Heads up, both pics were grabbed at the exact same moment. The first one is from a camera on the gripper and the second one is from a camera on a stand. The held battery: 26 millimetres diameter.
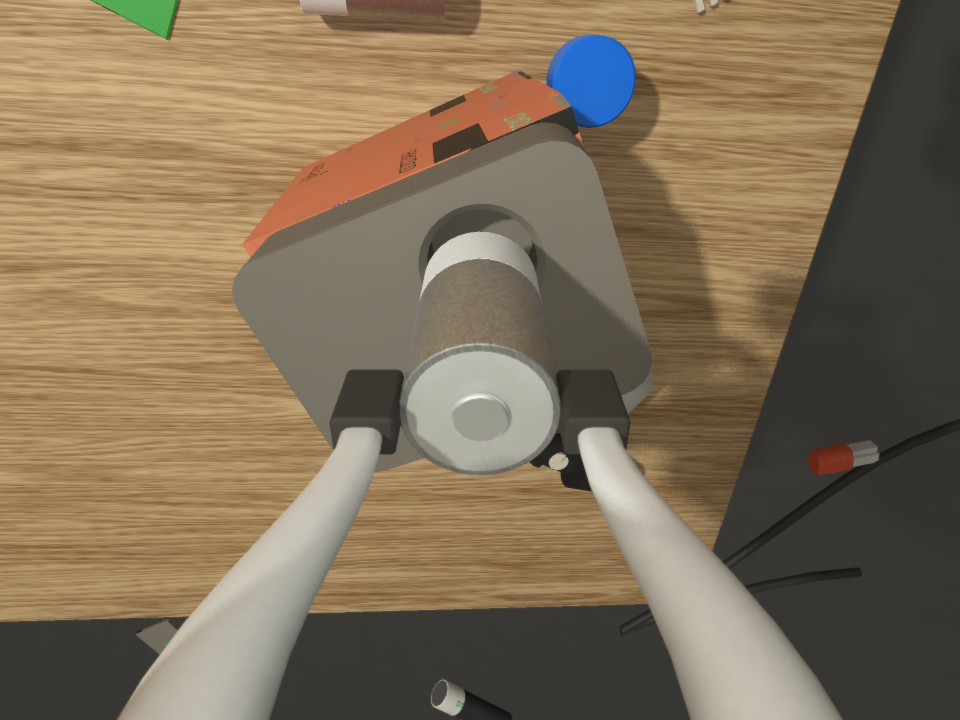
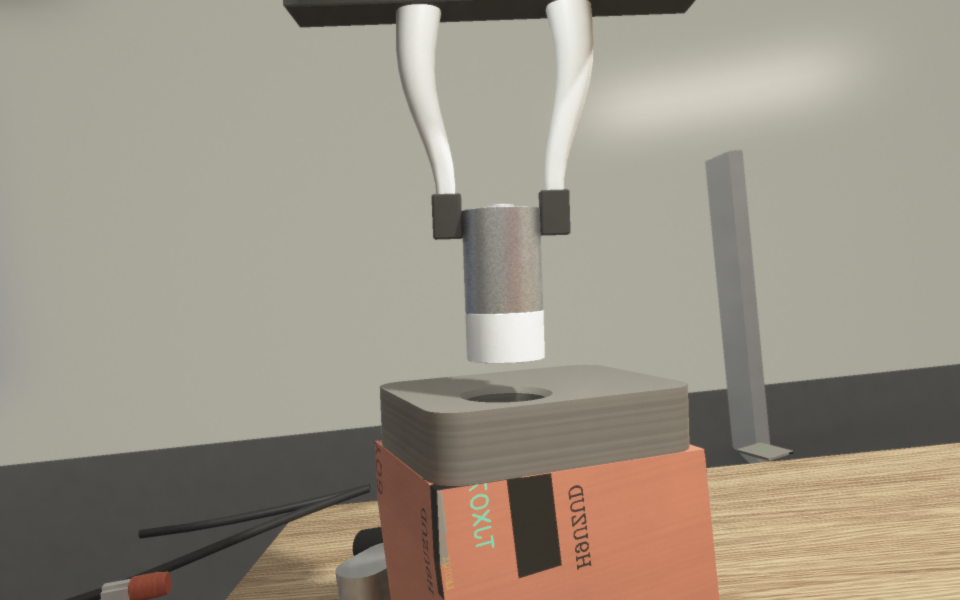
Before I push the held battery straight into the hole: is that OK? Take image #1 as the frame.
Yes. It's lined up and straight, so push it straight in.
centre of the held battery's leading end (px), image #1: (480, 285)
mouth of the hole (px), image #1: (482, 266)
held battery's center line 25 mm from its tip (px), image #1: (480, 338)
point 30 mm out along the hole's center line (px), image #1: (482, 323)
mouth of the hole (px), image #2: (505, 394)
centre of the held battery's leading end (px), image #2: (505, 358)
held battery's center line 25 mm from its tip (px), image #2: (503, 284)
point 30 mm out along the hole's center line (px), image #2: (502, 304)
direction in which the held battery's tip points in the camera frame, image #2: [0.04, 1.00, 0.04]
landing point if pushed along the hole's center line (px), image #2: (507, 394)
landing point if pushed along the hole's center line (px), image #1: (480, 265)
